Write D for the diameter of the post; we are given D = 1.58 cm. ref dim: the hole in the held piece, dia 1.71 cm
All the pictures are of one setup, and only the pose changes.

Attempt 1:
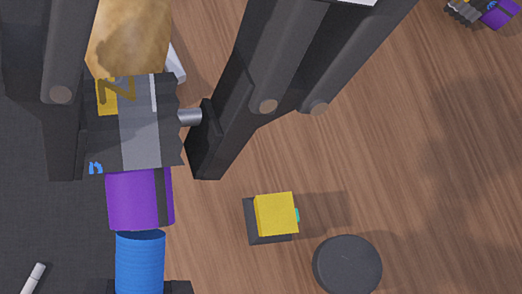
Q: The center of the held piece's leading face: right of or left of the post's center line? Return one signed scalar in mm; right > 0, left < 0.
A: 0.4

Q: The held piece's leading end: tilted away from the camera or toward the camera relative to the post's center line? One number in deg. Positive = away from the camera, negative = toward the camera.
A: -6

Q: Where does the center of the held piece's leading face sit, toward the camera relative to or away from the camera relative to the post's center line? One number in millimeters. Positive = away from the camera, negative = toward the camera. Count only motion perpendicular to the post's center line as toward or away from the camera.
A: -1.7

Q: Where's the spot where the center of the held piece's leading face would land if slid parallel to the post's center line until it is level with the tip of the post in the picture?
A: (142, 234)

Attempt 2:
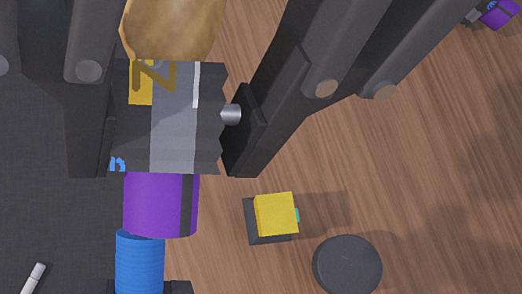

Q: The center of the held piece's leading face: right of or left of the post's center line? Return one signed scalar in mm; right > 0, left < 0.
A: 5.5

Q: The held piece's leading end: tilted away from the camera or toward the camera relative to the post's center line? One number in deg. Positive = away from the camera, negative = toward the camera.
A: 0

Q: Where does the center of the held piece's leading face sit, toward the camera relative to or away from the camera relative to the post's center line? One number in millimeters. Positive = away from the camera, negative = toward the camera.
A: -13.9

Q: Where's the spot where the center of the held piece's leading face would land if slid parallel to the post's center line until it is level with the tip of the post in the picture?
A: (158, 247)

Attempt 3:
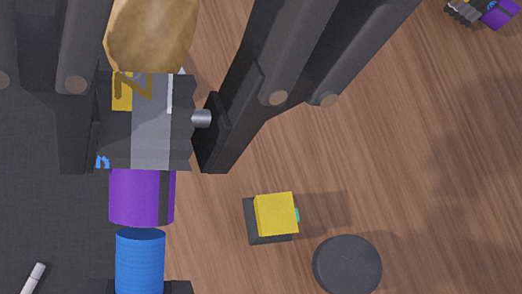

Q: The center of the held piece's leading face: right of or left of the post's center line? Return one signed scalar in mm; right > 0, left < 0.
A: 0.0

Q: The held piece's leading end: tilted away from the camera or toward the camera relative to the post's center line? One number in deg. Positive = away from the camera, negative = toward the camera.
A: 0

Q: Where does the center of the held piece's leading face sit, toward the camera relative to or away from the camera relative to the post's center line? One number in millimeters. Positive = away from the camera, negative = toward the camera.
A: 0.0

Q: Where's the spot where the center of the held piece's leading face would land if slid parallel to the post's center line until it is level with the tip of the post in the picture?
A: (141, 232)

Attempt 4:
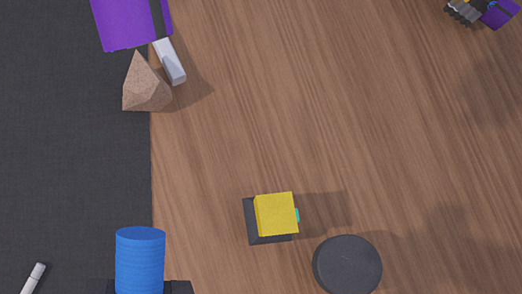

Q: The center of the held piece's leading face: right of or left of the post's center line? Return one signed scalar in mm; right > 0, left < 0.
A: -2.3

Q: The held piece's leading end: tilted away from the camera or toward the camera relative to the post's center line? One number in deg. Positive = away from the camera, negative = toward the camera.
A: 16

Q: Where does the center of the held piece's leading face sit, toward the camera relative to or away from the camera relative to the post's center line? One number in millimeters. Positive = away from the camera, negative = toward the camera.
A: -0.2

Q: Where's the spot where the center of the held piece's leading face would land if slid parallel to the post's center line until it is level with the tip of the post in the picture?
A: (133, 232)

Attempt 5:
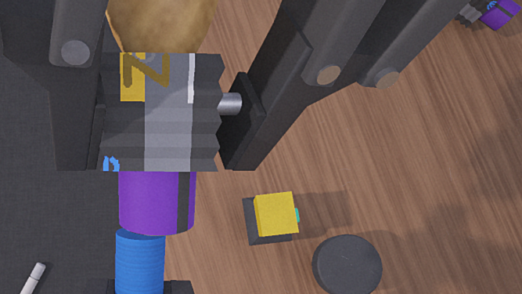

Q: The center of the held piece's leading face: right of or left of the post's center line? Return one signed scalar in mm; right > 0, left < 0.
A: 4.5

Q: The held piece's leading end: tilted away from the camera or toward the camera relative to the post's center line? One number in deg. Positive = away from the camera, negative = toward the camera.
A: 6

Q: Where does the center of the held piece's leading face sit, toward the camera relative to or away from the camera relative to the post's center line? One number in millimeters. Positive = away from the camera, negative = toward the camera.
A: -15.1

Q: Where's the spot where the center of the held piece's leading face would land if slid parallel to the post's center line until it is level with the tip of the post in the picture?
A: (155, 248)

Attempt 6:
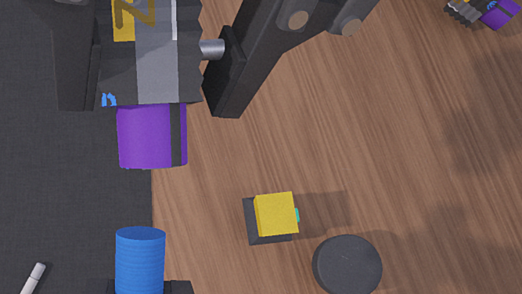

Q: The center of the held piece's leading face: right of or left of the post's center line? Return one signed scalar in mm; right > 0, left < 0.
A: 3.2

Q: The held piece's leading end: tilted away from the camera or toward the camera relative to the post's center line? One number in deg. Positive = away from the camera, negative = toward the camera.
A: 1

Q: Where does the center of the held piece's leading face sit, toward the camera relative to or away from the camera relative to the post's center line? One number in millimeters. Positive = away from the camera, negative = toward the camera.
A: -1.5

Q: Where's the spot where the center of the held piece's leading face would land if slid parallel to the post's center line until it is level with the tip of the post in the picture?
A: (151, 234)

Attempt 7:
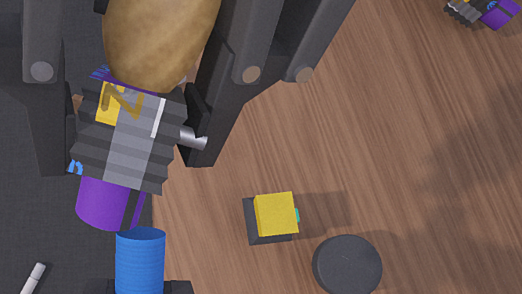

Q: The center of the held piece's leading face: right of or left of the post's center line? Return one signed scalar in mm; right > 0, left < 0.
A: -10.9

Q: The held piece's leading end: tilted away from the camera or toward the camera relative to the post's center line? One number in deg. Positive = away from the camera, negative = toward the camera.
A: 16

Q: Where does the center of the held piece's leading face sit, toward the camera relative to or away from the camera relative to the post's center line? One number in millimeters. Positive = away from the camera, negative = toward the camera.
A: 3.7

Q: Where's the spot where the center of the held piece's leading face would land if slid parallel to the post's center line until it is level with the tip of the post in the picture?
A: (106, 229)

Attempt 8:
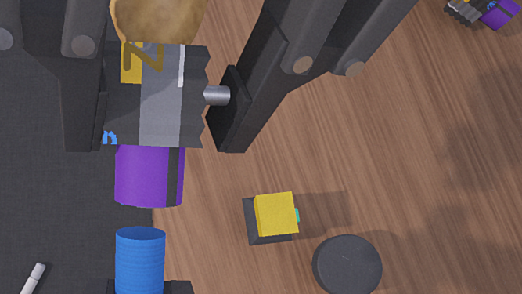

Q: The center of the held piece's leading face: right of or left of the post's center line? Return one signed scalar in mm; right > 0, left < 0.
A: 1.9

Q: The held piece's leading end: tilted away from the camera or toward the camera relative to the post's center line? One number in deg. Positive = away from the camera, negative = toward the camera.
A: 1

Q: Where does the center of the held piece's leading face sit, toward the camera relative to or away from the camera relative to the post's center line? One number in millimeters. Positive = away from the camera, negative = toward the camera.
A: -3.1

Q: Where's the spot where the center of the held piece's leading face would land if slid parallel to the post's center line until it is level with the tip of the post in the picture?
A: (147, 235)
